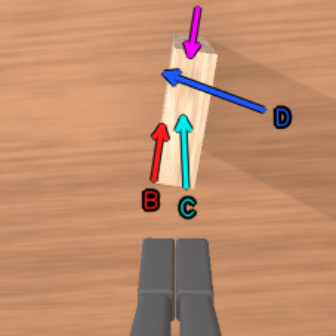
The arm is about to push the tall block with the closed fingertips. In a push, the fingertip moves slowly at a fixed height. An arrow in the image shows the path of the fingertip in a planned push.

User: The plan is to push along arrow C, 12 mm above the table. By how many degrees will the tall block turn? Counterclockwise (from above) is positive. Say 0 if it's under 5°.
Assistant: 0
